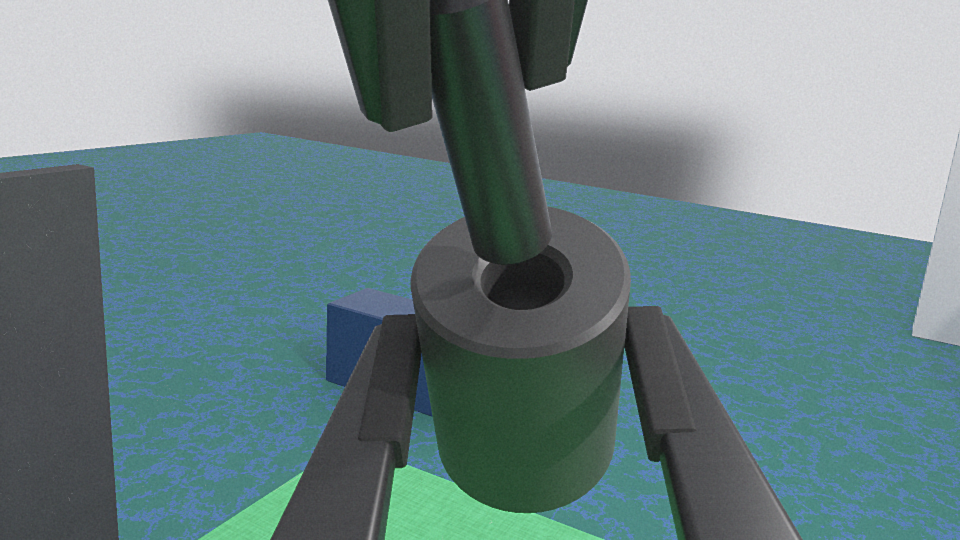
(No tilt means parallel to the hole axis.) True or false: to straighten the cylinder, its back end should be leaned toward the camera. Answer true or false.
true
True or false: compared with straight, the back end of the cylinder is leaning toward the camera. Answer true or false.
false
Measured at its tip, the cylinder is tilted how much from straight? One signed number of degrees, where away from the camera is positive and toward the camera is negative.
-3.1°
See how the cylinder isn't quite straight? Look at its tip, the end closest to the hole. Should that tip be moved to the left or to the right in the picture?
Left
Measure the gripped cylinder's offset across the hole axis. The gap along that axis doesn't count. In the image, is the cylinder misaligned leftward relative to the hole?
Yes
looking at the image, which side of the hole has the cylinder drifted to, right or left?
left
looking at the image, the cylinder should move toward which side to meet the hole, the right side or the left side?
the right side
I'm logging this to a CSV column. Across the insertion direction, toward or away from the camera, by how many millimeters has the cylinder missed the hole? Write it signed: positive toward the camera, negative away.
-1.2
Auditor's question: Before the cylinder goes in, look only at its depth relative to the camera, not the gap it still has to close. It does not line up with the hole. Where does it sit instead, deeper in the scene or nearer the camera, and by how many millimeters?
Deeper in the scene, 1.2 mm
